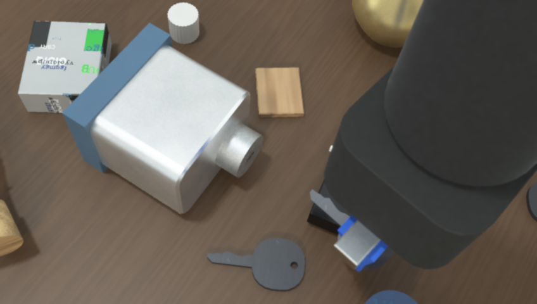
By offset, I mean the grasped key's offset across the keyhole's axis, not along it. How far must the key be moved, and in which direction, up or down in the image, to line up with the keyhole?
1.1 mm down
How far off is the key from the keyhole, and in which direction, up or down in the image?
1.1 mm up
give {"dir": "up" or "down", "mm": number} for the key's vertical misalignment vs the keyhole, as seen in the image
{"dir": "up", "mm": 1.1}
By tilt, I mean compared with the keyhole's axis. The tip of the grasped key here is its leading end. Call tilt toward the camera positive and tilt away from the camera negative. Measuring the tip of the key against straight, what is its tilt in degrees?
-5°
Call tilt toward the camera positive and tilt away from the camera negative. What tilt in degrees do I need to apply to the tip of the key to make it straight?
+5°
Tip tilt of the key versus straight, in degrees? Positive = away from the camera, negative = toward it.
+5°
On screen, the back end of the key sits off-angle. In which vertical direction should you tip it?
Up
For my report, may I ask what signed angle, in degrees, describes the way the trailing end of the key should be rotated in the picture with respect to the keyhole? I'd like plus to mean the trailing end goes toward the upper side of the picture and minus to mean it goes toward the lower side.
+10°
